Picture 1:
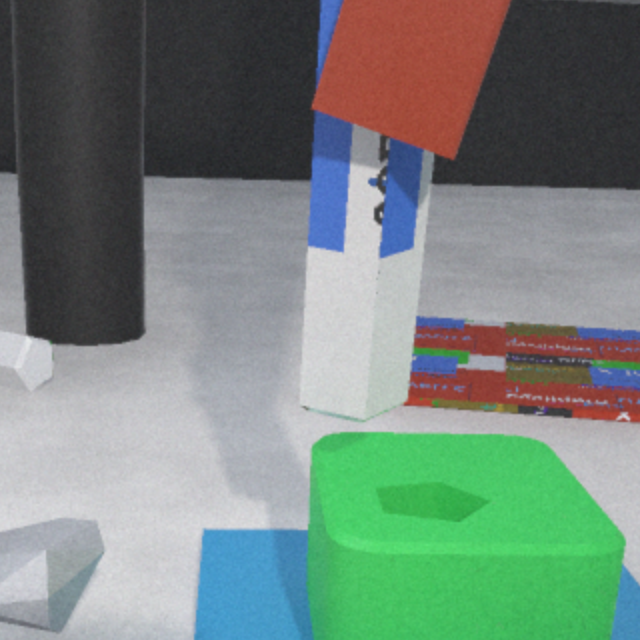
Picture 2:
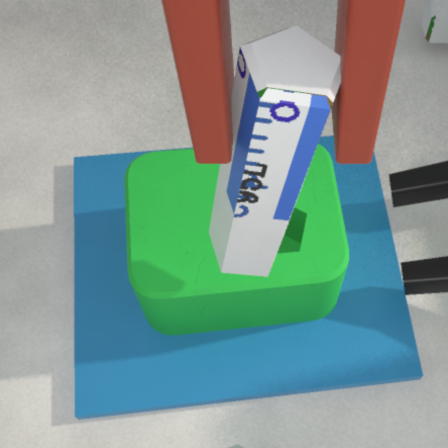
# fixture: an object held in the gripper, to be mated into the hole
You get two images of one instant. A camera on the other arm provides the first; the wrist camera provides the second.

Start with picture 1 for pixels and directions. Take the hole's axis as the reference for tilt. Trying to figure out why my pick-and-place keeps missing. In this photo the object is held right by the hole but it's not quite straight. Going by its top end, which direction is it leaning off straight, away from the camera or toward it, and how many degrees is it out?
Toward the camera, 9°
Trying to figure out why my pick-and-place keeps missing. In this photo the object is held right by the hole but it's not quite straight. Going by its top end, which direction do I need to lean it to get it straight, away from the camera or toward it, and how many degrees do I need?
Away from the camera, 9°
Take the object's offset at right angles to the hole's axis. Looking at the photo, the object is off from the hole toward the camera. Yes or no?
No
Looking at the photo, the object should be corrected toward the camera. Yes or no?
Yes
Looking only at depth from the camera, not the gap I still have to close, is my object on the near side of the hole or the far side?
It's on the far side.
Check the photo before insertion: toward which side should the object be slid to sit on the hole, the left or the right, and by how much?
The right, 13 mm
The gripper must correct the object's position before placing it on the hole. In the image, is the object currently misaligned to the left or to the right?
To the left
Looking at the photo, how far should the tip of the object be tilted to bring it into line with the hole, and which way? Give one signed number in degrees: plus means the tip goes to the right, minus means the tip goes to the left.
2°
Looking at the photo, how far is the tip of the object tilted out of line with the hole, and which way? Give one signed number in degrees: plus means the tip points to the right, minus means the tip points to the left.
-2°
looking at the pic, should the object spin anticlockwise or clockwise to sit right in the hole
anticlockwise
